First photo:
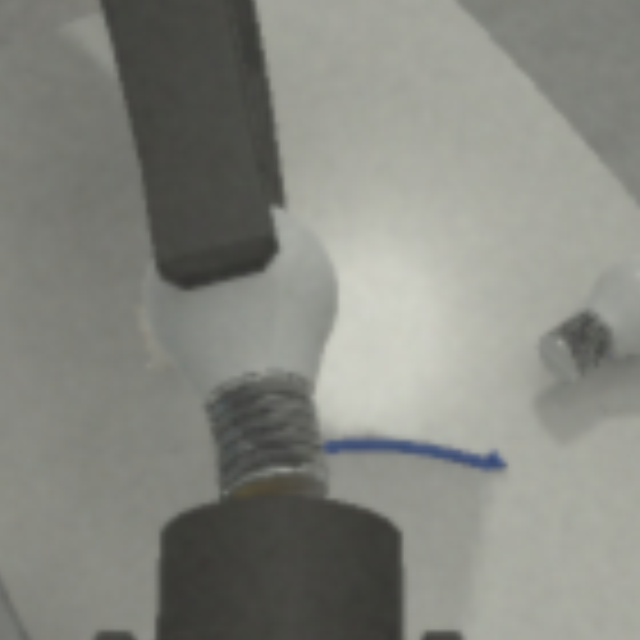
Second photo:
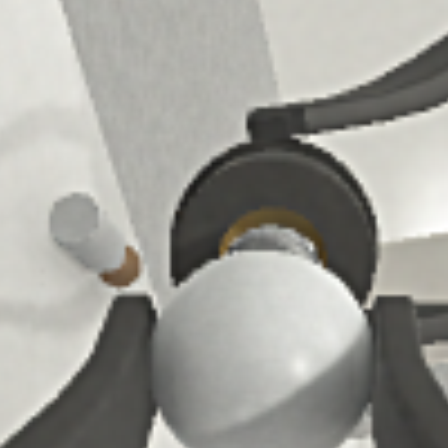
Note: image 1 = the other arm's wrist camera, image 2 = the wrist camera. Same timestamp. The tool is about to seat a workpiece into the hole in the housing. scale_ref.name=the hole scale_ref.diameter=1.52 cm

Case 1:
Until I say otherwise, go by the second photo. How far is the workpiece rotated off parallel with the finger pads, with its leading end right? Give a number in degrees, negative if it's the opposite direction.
0
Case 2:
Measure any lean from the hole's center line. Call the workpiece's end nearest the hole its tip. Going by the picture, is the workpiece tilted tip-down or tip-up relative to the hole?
tip-up
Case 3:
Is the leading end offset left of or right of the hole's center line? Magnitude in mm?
0.1 mm left
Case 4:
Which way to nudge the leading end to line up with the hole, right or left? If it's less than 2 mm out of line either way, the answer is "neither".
neither
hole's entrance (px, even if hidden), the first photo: (281, 537)
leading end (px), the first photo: (277, 498)
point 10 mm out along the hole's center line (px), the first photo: (282, 461)
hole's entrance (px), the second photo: (272, 261)
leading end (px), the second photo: (271, 272)
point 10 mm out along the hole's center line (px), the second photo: (271, 274)
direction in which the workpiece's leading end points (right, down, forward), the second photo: [-0.01, -0.39, 0.92]
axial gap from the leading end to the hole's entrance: 5.1 mm
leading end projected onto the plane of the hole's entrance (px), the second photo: (272, 265)
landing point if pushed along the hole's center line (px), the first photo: (276, 538)
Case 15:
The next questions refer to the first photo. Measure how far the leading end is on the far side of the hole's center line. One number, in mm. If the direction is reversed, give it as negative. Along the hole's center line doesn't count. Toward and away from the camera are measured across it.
0.1
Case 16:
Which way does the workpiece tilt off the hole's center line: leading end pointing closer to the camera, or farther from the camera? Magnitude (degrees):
3° closer
